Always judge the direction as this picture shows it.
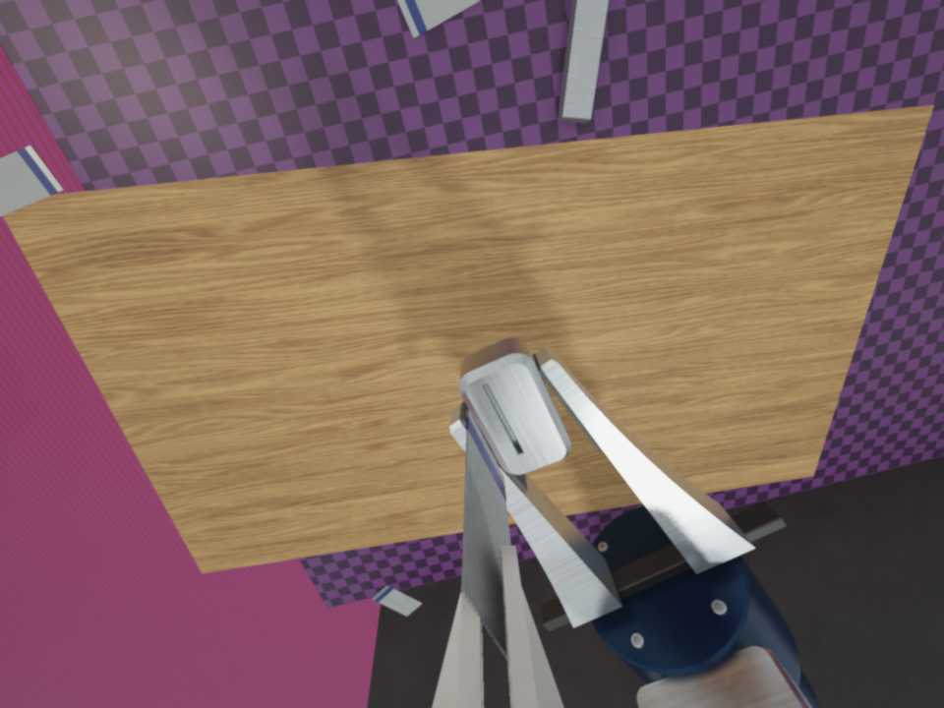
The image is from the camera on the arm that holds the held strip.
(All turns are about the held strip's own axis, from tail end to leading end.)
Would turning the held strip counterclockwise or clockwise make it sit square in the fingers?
clockwise
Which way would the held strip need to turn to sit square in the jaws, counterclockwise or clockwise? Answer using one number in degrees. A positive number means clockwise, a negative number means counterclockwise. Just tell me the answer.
+21
